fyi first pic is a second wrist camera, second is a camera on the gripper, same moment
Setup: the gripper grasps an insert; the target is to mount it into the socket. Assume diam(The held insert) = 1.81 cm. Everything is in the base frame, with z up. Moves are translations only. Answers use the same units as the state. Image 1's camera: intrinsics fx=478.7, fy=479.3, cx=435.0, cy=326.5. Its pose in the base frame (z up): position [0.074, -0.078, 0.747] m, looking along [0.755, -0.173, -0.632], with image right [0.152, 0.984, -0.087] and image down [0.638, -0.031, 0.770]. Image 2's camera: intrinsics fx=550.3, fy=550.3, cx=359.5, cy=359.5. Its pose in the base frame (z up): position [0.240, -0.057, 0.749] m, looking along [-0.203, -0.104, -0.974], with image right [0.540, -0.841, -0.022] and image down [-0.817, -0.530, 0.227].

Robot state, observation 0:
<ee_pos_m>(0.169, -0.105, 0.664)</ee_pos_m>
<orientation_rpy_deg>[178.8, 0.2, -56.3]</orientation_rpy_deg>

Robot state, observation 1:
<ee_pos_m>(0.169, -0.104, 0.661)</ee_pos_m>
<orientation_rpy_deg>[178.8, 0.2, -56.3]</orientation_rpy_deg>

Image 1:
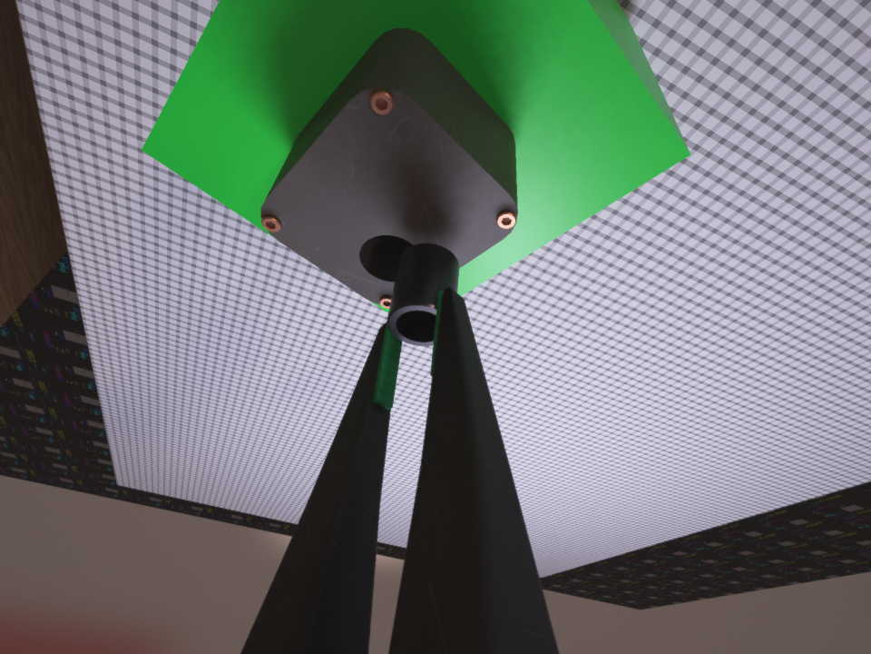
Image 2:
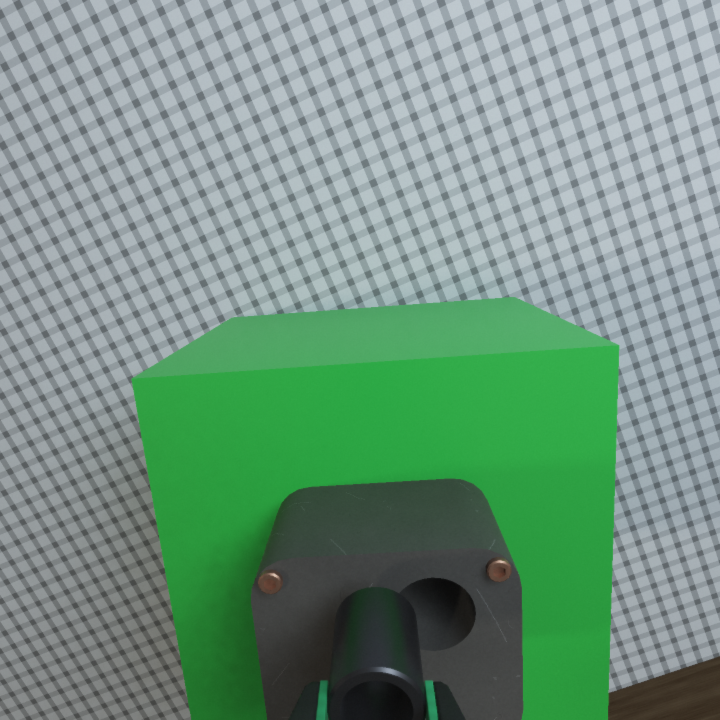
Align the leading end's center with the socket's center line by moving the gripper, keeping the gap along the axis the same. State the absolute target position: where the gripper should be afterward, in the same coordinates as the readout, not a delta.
(0.173, -0.118, 0.661)
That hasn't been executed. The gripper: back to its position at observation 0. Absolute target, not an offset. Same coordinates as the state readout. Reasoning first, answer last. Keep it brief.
Now at (0.169, -0.104, 0.661)
Move by (0.000, -0.001, 0.003)
x: 0.169 + 0.000 = 0.169
y: -0.104 - 0.001 = -0.105
z: 0.661 + 0.003 = 0.664
Final answer: (0.169, -0.105, 0.664)
